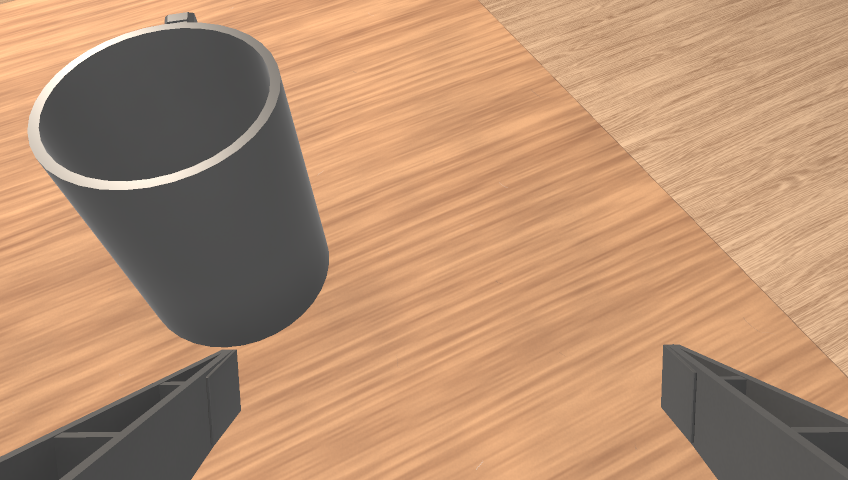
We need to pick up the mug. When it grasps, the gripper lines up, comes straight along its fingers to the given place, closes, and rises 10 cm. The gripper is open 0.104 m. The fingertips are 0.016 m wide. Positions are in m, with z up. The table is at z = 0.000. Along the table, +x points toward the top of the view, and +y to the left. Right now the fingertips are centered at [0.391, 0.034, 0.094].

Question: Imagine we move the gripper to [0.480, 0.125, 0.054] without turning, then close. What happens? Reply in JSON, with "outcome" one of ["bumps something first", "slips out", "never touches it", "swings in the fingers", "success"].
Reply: {"outcome": "success"}

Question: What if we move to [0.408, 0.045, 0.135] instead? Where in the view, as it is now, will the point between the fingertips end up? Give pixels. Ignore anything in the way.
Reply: [390, 219]

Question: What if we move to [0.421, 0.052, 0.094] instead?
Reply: [379, 278]

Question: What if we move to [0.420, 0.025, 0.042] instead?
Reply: [473, 360]

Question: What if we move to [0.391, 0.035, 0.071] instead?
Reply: [445, 413]
